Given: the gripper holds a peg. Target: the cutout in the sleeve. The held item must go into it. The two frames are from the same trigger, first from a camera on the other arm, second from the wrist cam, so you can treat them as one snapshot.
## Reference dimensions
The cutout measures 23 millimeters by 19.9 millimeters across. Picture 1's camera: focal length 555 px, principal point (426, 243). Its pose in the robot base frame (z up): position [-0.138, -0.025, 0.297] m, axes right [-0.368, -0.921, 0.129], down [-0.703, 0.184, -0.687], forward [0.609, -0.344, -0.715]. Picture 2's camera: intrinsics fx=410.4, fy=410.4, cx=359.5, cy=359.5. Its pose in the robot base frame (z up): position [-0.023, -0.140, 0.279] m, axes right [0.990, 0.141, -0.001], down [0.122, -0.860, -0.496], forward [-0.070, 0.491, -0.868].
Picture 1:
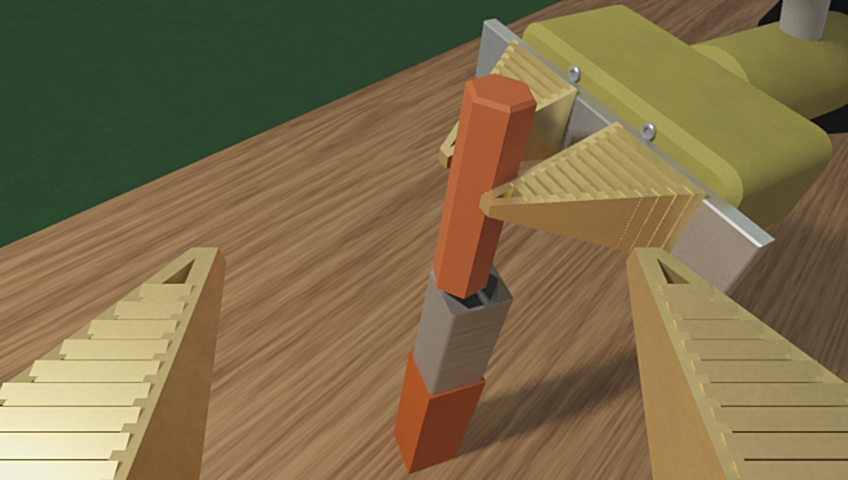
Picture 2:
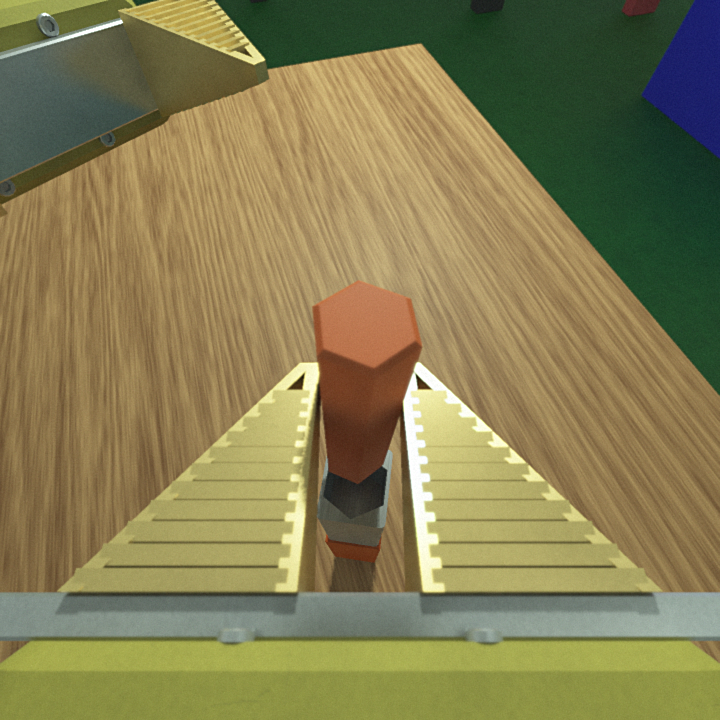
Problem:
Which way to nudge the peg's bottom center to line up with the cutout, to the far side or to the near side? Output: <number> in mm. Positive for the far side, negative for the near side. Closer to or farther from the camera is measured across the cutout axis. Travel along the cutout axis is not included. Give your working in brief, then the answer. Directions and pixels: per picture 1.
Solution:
Picture 1: bottom at (458, 279), cutout at (471, 284)
Picture 2: bottom at (354, 453), cutout at (355, 483)
Let g be the gap along the axis, d the offset away from picture 1's camera, and s the offset to the right in picture 1
s ≈ -5.1 mm
In picture 1 it looks 0.6 mm out along the axis: 0.66 g + 0.75 d + 0.01 s = 0.6
In picture 2 it looks 9.2 mm out along the axis: 0.23 g - 0.72 d - 0.66 s = 9.2
Solving: g = 7.5 mm, d = -5.7 mm
Answer: +5.7
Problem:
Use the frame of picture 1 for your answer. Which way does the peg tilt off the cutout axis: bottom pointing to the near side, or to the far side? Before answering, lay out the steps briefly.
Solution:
Bottom at (458, 279)
50 mm back along its center line: (484, 165)
If it were straight, that would be at (487, 169)
The difference has a component of 3.4 px to the far side
At about 2.06 px/mm, that's 3.4 / 2.06 = 1.7 mm
Its back end leans asin(1.7 / 50) = 2° that way, so its bottom points to the near side
Answer: Near side
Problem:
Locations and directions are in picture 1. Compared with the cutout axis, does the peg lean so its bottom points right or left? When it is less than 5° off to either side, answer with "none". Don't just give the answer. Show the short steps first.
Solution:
Bottom at (458, 279)
50 mm back along its center line: (484, 165)
If it were straight, that would be at (487, 169)
The difference has a component of 4.2 px left
At about 3.41 px/mm, that's 4.2 / 3.41 = 1.2 mm
Its back end leans asin(1.2 / 50) = 1° that way, so its bottom points right
Answer: none
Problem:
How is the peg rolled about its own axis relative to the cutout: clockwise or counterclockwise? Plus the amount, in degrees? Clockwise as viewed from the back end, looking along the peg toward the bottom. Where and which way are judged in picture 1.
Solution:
Counterclockwise, 15°
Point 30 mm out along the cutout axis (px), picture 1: (488, 228)
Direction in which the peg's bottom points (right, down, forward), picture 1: [-0.11, 0.72, 0.69]
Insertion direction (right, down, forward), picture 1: [-0.13, 0.69, 0.72]
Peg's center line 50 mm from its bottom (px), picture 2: (360, 387)
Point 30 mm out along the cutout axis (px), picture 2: (354, 456)
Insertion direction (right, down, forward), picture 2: [0.00, 0.50, 0.87]
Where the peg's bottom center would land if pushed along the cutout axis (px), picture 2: (354, 460)
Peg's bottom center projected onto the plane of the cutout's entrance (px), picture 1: (454, 292)
